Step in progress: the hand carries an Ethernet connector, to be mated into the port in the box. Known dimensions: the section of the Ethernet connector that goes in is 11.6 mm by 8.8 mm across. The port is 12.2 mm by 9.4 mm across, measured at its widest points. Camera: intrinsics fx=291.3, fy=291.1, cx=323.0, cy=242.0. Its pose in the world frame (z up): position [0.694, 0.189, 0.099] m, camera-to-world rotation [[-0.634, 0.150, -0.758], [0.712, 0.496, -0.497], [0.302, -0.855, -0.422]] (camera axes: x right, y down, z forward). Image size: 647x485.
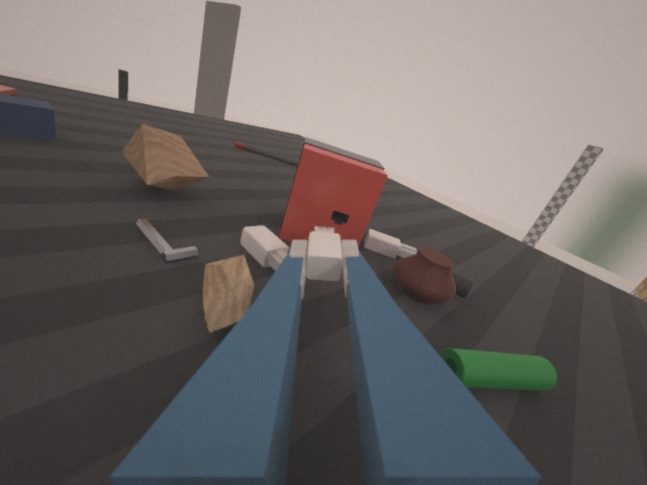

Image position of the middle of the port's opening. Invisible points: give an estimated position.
(339, 217)

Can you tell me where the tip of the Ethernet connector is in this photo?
(324, 231)

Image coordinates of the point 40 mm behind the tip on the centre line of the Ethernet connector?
(324, 265)

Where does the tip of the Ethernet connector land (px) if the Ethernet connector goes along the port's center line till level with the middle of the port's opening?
(324, 214)

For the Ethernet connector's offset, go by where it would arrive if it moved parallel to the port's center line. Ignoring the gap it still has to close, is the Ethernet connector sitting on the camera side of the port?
Yes

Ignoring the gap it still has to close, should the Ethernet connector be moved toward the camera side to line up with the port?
No

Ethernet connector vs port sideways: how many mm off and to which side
11 mm, left

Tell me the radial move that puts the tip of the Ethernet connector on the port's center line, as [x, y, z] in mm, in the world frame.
[-7.6, 8.5, 1.6]

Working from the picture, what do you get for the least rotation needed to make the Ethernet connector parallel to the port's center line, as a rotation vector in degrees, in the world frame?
[0, 0, 0]

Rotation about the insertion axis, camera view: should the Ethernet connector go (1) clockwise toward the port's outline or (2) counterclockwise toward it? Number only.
1

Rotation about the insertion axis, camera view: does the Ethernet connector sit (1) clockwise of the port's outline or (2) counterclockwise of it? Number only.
2
